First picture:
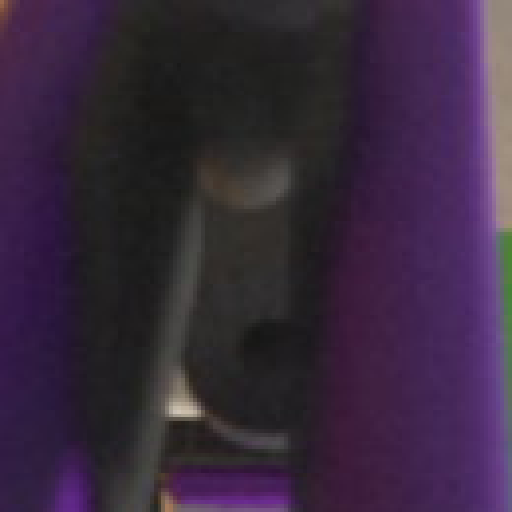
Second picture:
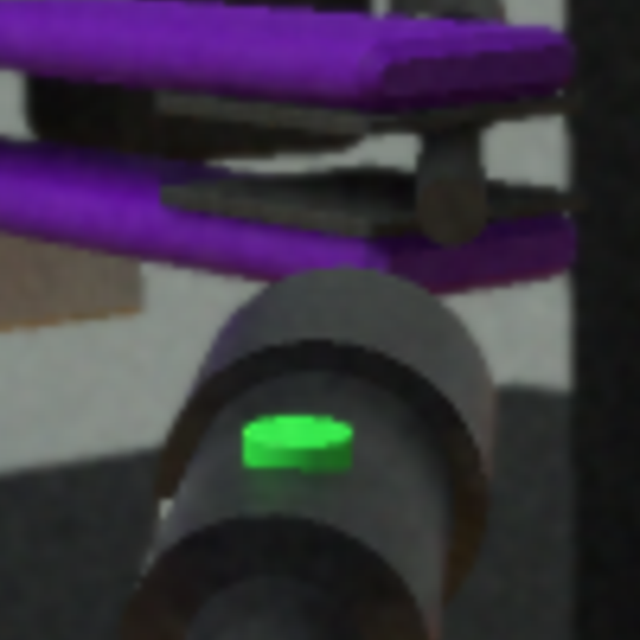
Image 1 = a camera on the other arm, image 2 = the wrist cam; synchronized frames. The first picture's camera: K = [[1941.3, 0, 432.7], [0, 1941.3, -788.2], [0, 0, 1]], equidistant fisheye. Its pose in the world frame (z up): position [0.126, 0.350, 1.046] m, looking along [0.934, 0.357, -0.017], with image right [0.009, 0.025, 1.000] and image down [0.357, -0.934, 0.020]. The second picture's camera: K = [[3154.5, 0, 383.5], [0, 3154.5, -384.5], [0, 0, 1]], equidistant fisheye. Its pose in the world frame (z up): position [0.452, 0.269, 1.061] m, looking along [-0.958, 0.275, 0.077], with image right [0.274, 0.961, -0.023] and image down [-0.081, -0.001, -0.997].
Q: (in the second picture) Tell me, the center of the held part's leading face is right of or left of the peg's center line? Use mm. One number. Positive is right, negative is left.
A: -6.0
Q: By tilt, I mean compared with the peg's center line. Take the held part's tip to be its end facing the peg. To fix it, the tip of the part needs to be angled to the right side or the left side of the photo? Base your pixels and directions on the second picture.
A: It needs to be angled to the left side.
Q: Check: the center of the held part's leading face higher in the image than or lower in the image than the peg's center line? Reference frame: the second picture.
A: Higher
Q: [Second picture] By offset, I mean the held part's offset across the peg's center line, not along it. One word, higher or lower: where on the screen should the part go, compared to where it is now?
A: lower
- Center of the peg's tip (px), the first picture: (245, 163)
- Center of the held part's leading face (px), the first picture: (271, 349)
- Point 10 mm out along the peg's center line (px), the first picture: (245, 190)
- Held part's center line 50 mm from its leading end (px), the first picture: (266, 400)
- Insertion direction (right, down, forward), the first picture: [0.09, -0.61, -0.79]
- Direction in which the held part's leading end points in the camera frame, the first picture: [0.09, -0.65, -0.76]
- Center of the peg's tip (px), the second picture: (452, 211)
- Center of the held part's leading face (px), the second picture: (346, 411)
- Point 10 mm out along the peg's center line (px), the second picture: (453, 240)
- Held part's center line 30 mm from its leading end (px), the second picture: (294, 591)
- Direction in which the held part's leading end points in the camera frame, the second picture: [0.06, -0.01, 1.00]
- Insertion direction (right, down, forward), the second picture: [0.01, -0.02, 1.00]
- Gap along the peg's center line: 63.7 mm
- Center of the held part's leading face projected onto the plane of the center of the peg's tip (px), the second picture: (369, 178)
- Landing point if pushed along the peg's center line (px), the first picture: (287, 270)
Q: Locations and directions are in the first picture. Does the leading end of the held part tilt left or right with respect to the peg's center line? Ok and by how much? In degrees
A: Left, 0.2°
